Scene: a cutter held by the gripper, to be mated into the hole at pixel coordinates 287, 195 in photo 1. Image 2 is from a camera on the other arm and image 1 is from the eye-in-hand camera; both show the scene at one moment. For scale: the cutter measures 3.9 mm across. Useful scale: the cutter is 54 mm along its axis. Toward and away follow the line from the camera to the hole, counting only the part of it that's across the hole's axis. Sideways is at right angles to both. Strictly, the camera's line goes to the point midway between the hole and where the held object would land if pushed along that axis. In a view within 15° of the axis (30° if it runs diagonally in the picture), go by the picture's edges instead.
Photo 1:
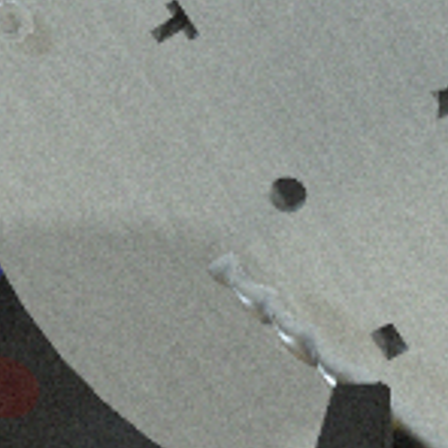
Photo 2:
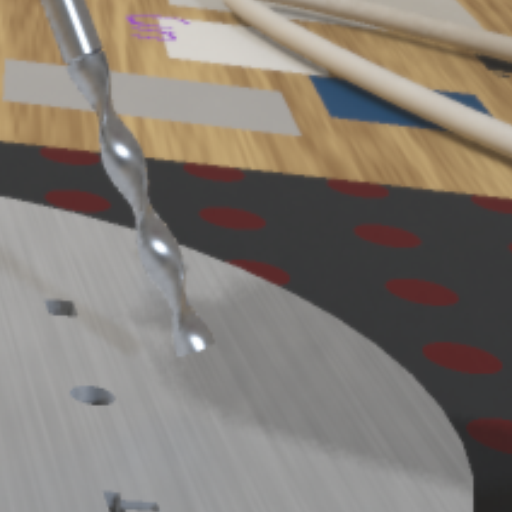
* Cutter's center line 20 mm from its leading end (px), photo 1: (302, 338)
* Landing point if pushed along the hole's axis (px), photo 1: (227, 246)
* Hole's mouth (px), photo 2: (92, 395)
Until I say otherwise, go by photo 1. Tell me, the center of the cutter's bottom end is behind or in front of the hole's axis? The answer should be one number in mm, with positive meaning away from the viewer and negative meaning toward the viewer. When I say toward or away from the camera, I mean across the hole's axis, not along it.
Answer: 9
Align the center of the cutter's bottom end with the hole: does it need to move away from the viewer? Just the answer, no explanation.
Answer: No
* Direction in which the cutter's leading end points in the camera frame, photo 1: [-0.57, -0.40, 0.72]
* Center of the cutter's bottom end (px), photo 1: (221, 263)
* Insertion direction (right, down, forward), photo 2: [-0.10, 0.89, 0.45]
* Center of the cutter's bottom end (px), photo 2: (196, 349)
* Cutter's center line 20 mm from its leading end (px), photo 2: (122, 155)
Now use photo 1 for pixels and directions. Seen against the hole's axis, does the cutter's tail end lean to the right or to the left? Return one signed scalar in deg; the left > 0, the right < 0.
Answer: -31.5
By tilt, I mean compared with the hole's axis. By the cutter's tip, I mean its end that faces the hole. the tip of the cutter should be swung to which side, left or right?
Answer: right
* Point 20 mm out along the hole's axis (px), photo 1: (265, 267)
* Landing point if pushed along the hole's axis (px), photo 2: (187, 394)
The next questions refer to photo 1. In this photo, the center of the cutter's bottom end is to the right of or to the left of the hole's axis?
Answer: Left
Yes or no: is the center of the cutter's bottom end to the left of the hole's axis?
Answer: Yes
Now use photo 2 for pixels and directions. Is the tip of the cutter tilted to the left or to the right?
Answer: The tip is tilted to the right.
